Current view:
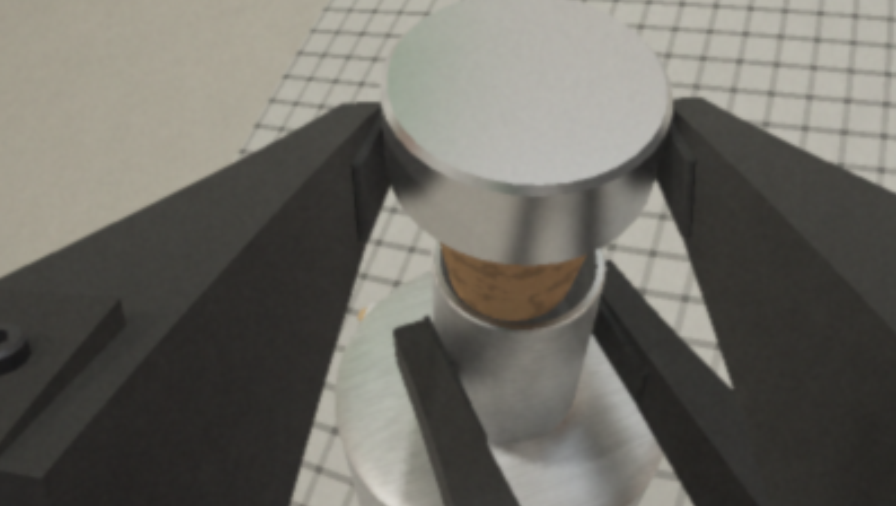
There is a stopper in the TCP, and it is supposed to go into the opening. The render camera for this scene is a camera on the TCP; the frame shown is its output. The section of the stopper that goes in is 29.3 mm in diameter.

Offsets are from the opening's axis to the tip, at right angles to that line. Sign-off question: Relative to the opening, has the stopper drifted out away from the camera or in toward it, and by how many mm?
In toward the camera, 6 mm
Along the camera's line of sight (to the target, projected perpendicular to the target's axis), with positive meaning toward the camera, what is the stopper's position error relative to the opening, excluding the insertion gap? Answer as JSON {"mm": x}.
{"mm": 6}
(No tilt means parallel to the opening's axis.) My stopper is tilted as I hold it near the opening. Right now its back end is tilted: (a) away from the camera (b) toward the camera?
b
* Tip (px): (511, 267)
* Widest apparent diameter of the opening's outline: 158 px
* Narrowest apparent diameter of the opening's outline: 123 px
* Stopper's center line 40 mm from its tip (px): (525, 108)
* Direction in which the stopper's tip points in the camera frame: [-0.07, 0.72, 0.69]
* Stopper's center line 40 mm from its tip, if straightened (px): (527, 99)
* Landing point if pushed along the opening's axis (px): (509, 281)
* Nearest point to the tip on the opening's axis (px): (520, 244)
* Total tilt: 3 degrees
